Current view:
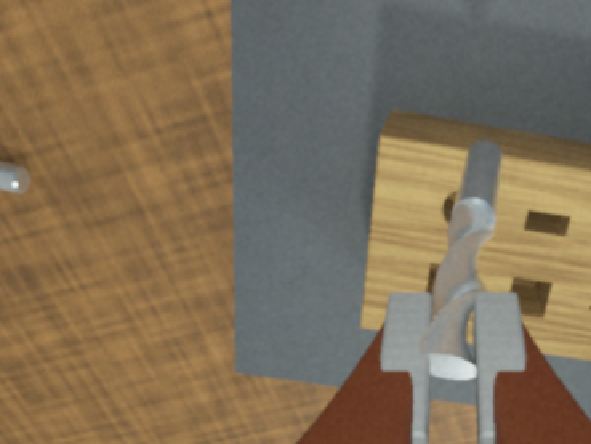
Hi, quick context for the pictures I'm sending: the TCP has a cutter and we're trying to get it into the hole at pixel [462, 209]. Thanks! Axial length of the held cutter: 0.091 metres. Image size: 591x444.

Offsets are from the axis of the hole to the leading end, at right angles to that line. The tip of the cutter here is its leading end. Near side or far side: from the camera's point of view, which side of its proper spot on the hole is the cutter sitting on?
Near side
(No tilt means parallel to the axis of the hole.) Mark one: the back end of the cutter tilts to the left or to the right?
left
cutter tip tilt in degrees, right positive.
6.2
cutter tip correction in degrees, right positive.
-6.2
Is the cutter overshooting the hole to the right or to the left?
right
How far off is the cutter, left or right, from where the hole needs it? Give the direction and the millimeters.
7 mm right
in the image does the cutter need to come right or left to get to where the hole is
left
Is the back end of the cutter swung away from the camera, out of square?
Yes
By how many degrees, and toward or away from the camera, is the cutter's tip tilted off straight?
3.7 degrees, toward the camera.
